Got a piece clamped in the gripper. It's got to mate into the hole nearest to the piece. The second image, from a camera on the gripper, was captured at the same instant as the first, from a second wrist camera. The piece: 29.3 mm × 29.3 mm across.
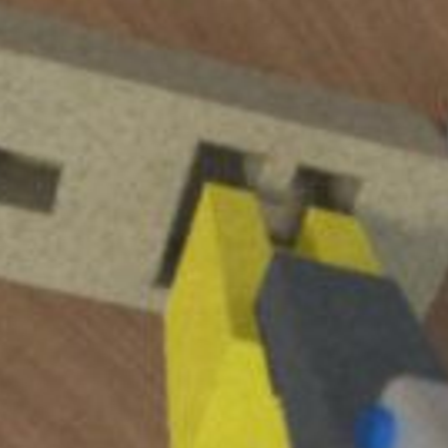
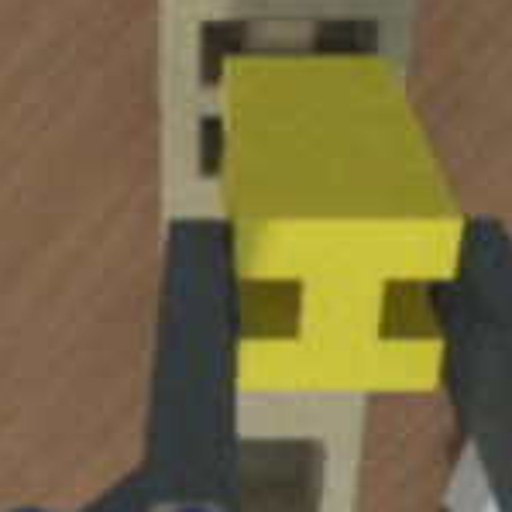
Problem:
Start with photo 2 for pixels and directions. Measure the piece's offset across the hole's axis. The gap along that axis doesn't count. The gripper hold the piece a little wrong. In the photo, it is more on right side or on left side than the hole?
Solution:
Right side
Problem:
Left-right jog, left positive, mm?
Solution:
1.5 mm
